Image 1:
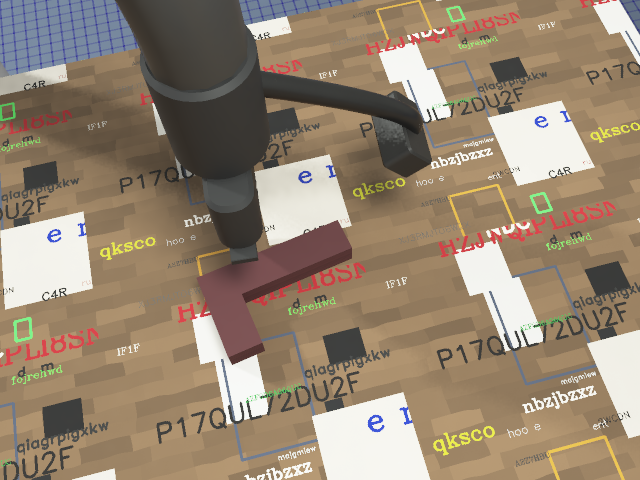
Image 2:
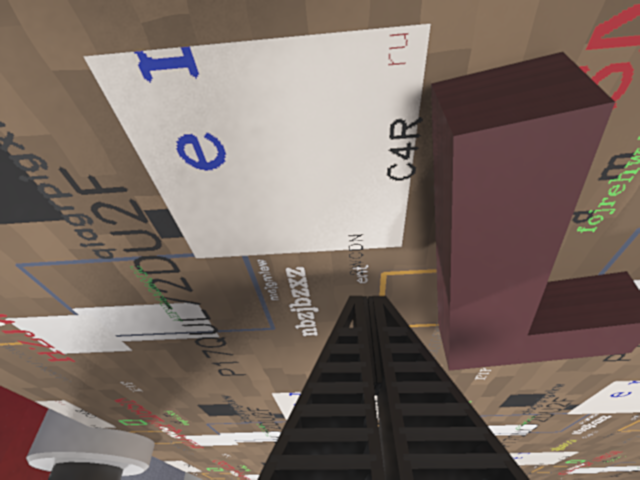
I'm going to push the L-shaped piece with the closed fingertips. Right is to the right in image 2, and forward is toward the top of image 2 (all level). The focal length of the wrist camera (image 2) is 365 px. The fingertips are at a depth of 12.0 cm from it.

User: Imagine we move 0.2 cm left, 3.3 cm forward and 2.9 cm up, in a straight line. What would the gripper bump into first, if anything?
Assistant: Nothing

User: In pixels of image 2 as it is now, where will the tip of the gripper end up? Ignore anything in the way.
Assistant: (381, 342)

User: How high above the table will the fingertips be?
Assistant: 4.1 cm
